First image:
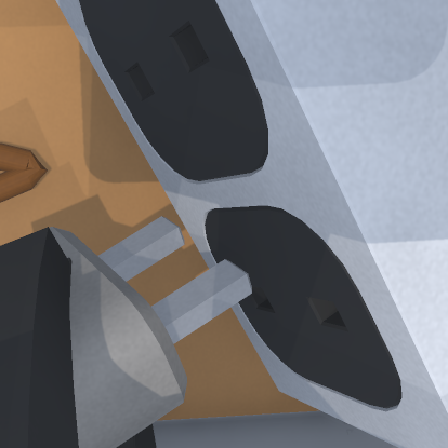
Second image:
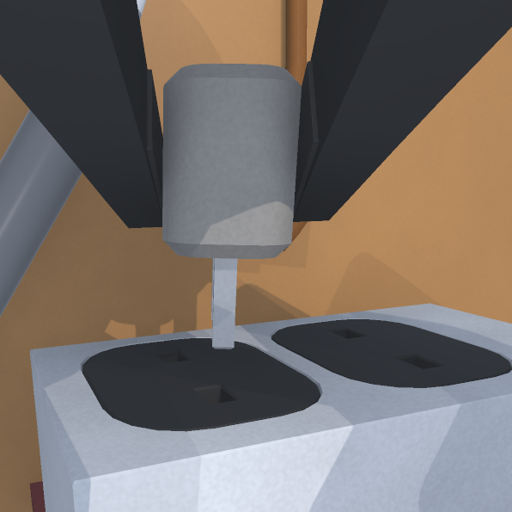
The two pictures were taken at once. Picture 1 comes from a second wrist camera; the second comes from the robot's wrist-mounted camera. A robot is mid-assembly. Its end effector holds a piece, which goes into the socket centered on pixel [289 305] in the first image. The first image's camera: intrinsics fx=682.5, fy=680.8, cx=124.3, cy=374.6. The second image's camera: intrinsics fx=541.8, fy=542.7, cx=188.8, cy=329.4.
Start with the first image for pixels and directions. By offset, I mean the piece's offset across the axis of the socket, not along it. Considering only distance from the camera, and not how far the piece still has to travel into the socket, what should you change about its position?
Move it closer to the camera
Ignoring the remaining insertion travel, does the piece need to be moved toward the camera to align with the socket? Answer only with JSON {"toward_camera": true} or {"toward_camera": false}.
{"toward_camera": true}
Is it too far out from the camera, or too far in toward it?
Too far out from the camera, 9.9 mm.
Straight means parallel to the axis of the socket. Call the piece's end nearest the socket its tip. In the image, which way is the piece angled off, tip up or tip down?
Tip down
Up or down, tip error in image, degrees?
Down 2°
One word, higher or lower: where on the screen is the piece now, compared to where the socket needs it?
higher
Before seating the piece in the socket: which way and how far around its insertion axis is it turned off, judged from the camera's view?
clockwise 22°
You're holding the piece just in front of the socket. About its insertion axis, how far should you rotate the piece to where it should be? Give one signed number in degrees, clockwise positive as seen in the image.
-22°
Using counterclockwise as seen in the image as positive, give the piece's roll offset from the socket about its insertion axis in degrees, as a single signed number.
-22
